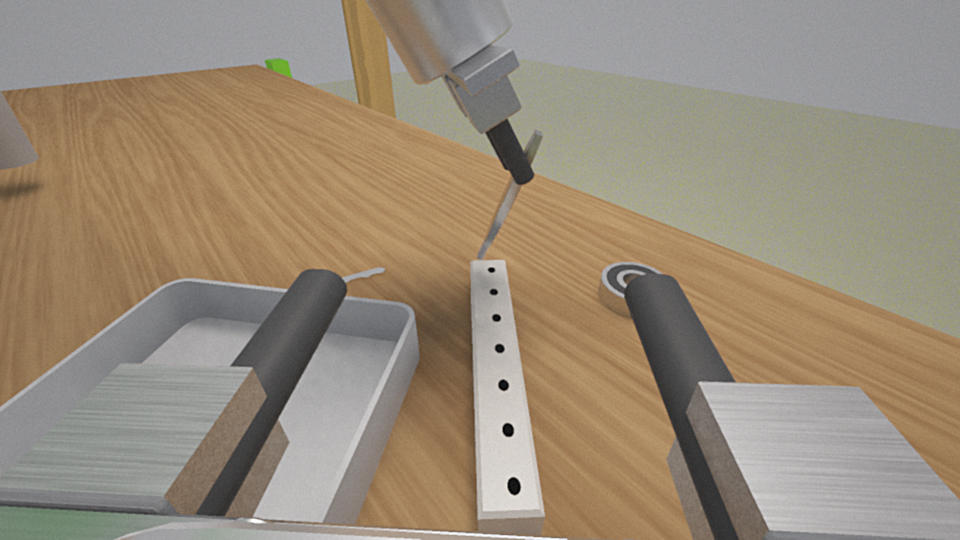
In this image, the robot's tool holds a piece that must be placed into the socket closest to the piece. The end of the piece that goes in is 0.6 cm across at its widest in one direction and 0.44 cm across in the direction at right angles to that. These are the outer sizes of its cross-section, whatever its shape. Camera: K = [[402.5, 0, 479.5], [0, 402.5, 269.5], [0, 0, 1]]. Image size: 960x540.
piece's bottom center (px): (479, 257)
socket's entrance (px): (491, 269)
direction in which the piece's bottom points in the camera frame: [-0.35, 0.72, 0.60]
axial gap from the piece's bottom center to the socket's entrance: 10 mm
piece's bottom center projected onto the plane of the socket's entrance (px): (479, 270)
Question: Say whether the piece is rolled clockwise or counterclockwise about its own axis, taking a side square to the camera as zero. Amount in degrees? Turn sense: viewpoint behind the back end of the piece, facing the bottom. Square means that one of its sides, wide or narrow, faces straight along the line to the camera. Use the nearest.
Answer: Can't tell exactly from this view: somewhere between 25° clockwise and 18° counterclockwise. A closer look or another angle would help.
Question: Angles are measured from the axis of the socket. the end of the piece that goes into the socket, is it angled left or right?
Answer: left
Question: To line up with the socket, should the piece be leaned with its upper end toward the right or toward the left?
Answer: Its upper end should be leaned toward the left.
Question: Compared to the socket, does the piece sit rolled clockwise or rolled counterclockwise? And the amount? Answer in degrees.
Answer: Can't tell exactly from this view: somewhere between 31° clockwise and 11° counterclockwise. I'd look again from closer, or from another side.
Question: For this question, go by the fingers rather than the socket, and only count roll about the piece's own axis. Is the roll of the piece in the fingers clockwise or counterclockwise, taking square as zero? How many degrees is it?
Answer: Unclear from this view: somewhere between 23° clockwise and 20° counterclockwise. A closer look or another angle would help.
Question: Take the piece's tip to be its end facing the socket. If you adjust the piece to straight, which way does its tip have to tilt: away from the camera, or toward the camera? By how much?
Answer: Toward the camera, 4 degrees
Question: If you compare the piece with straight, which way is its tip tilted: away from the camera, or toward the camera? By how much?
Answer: Away from the camera, 4 degrees
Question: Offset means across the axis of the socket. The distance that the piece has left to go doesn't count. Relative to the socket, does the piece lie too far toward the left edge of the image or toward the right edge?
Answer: It lies too far toward the left edge.
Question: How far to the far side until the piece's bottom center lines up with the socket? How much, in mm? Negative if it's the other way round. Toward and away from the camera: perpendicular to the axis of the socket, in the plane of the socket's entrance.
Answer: +1
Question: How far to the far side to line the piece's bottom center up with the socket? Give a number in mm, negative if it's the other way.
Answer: +1
